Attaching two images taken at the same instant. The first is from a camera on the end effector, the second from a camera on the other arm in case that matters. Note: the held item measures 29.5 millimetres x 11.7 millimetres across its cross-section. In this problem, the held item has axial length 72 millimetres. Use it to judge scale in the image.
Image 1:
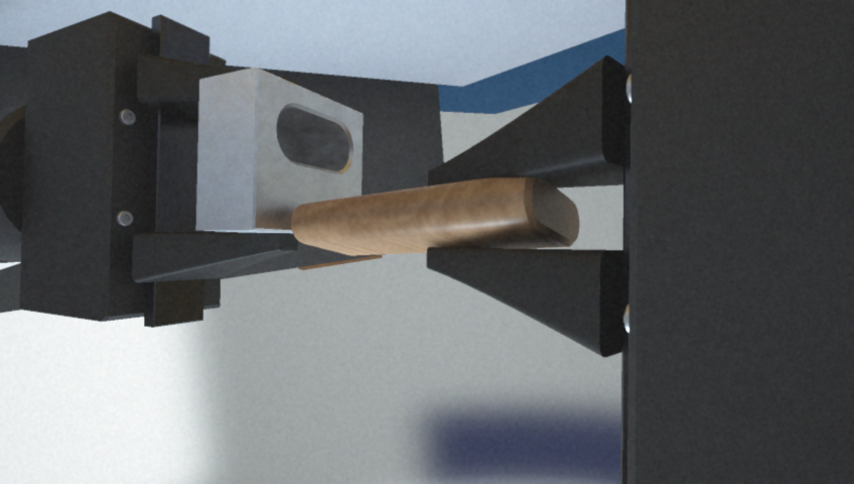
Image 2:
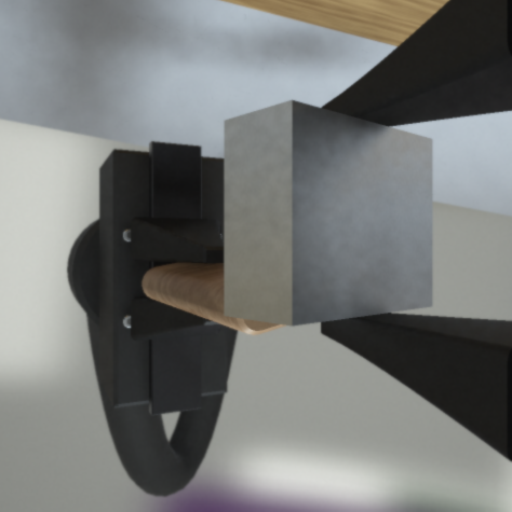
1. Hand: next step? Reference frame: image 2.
Tilt the held item's rear end 3 deg down in the image and 9 deg closer to the camera, pivoting on its leading end. Roll it 11 deg counterclockwise, as seen from its rear end. Move the held item 27.6 mm up in the image. Then slide it straight in.
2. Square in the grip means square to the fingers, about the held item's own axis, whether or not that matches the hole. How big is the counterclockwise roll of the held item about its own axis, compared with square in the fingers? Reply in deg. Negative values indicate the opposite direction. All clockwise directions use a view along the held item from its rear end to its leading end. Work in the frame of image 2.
-11
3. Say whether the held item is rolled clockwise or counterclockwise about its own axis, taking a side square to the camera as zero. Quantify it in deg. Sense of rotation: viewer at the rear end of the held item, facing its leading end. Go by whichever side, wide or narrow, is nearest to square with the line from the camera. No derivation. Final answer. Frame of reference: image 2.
25 deg clockwise
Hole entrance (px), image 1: (319, 140)
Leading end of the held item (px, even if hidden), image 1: (327, 230)
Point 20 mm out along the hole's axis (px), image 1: (373, 134)
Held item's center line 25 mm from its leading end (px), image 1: (390, 225)
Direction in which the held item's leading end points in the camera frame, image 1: [-0.81, 0.05, 0.59]
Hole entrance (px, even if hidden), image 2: (300, 194)
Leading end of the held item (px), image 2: (289, 303)
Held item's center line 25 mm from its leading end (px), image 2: (242, 292)
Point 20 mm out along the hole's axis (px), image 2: (251, 200)
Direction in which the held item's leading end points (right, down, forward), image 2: [0.59, 0.05, -0.80]
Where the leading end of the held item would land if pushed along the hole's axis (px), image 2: (299, 304)
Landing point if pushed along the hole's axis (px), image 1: (317, 230)
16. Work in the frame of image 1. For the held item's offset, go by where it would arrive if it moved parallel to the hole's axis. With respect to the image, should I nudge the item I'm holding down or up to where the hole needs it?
up
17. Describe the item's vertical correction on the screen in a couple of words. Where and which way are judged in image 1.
Move it up
